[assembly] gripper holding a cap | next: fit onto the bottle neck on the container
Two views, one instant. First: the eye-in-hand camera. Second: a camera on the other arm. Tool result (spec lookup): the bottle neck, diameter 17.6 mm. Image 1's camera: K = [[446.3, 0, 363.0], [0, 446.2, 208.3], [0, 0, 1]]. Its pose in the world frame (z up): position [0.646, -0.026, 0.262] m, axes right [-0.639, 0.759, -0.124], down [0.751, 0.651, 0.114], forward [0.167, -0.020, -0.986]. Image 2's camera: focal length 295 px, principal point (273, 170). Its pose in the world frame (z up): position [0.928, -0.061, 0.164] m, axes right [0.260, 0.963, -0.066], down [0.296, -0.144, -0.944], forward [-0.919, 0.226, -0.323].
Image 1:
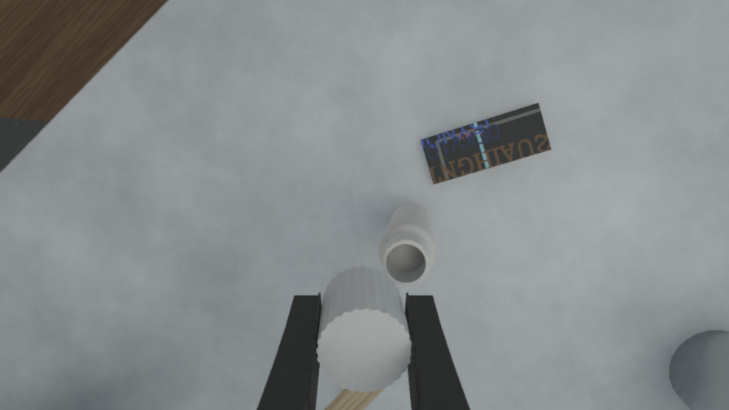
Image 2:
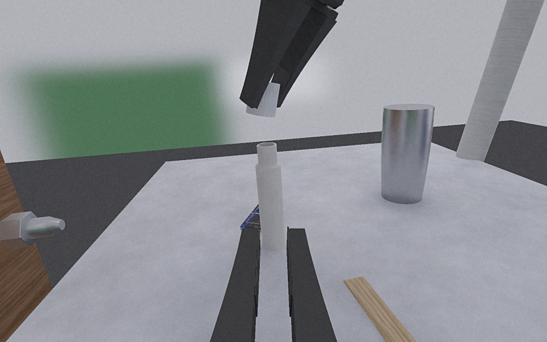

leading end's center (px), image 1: (361, 302)
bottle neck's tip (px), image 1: (405, 263)
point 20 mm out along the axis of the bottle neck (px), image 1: (403, 278)
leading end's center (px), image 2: (260, 114)
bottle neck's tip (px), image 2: (266, 144)
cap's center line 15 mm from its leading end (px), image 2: (263, 95)
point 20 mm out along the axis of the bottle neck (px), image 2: (264, 122)
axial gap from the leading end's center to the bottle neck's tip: 29 mm
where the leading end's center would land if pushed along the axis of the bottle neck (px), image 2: (263, 148)
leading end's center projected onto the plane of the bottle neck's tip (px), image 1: (371, 277)
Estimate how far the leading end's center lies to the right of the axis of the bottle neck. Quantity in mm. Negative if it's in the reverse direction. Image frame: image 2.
-3
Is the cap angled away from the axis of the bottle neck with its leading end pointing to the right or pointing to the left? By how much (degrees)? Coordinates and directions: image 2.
left, 13°
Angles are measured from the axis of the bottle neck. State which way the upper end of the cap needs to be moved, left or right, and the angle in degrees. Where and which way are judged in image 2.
Left, 13 degrees
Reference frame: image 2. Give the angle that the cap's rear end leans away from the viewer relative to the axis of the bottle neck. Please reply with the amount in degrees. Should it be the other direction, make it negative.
1
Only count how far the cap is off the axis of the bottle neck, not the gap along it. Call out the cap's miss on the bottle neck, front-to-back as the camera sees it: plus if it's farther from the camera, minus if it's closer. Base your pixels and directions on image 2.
-13 mm
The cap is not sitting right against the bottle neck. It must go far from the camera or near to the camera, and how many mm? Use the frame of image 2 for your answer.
Far from the camera, by 13 mm.
